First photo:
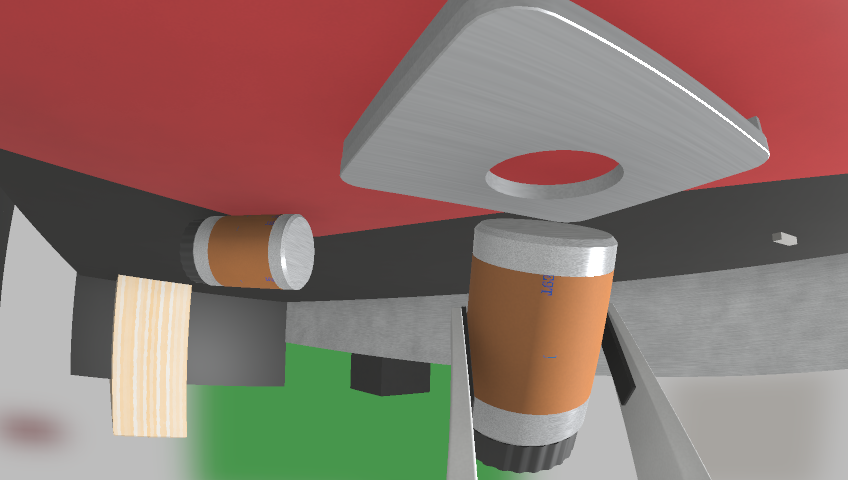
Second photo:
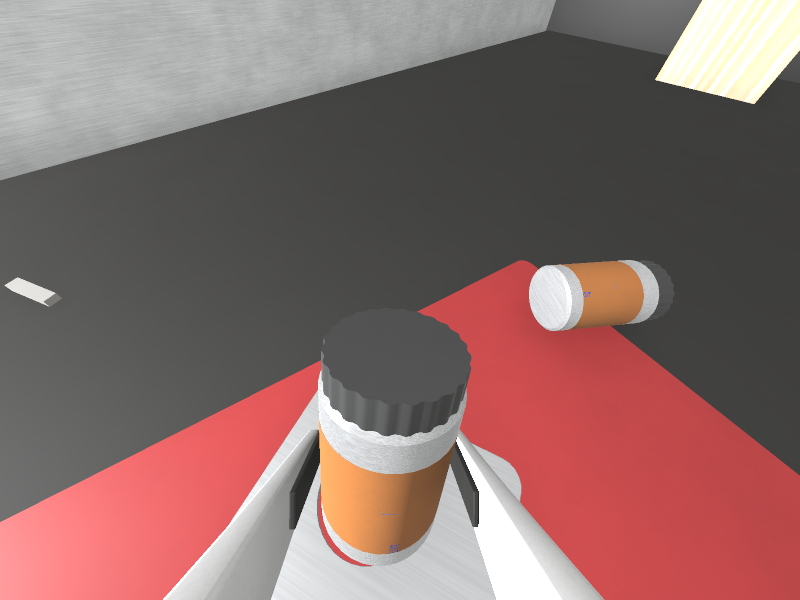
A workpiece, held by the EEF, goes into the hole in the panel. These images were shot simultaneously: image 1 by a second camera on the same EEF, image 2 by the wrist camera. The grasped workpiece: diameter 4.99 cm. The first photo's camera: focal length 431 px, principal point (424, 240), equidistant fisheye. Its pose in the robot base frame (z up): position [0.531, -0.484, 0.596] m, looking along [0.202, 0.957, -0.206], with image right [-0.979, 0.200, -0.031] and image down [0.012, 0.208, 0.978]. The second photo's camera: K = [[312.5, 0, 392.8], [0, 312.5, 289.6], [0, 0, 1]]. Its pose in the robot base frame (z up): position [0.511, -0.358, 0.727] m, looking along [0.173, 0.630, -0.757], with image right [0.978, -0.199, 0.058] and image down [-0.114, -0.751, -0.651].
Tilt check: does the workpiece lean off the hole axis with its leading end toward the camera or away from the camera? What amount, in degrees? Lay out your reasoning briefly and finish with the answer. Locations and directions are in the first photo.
If it were straight, the workpiece would be seen about 76° from end-on
It's seen about 97° from end-on
Its tail end leans 97 - 76 = 21° away from the camera, so its leading end points toward the camera
=> 21° toward

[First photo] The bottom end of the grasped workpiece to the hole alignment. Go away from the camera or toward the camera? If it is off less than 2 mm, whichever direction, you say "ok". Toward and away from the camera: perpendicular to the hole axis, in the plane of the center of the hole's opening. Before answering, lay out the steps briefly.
Leading end at (547, 227), hole at (554, 178)
Gap along the axis ≈ 19.2 mm
Pushed straight in, it lands at (544, 175)
Its miss has a component of 3.5 px toward the camera
Scale that way ≈ 0.96 px/mm
Offset = 3.5 / 0.96 = 3.6 mm
=> Away

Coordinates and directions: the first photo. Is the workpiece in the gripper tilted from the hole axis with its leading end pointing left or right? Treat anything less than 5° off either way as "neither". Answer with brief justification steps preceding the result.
Leading end at (547, 227)
50 mm back along its center line: (529, 361)
If it were straight, that would be at (547, 375)
The difference has a component of 19.8 px left
At about 2.82 px/mm, that's 19.8 / 2.82 = 7.0 mm
Its tail end leans asin(7.0 / 50) = 8° that way, so its leading end points right
=> Right
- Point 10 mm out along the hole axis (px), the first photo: (556, 204)
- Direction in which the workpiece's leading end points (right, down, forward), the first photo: [0.06, -0.98, -0.17]
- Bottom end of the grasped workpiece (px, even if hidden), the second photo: (379, 498)
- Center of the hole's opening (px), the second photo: (369, 497)
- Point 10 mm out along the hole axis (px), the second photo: (369, 494)
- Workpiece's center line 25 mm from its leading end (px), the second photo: (383, 463)
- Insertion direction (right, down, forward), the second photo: [-0.06, 0.65, 0.76]
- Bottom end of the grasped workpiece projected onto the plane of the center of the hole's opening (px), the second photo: (378, 503)
